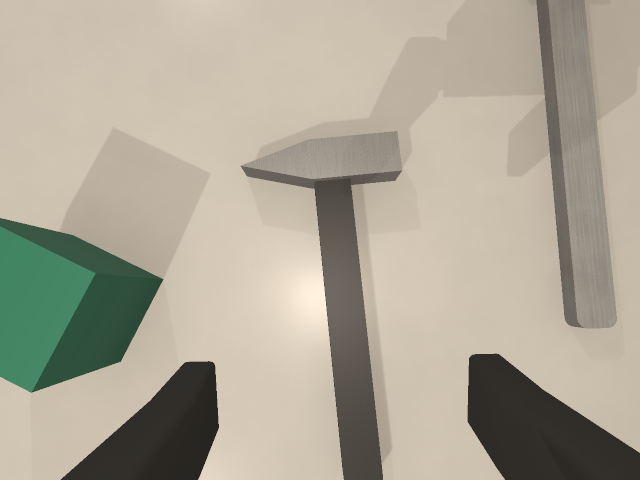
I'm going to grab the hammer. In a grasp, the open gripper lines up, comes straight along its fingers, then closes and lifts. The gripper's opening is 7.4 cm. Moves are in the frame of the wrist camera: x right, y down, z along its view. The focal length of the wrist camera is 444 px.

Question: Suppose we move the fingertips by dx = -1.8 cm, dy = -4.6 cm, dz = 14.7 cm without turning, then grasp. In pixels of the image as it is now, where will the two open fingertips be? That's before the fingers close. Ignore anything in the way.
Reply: (242, 240) and (360, 237)

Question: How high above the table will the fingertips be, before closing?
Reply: 0.6 cm

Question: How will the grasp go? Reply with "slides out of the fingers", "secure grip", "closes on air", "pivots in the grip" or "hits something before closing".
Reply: secure grip

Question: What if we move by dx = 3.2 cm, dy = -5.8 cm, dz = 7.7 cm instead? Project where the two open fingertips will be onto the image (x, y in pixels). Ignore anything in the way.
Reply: (323, 213) and (481, 209)

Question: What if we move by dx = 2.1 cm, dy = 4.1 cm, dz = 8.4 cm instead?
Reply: (301, 419) and (454, 415)

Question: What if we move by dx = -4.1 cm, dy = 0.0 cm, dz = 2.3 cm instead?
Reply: (114, 373) and (328, 367)
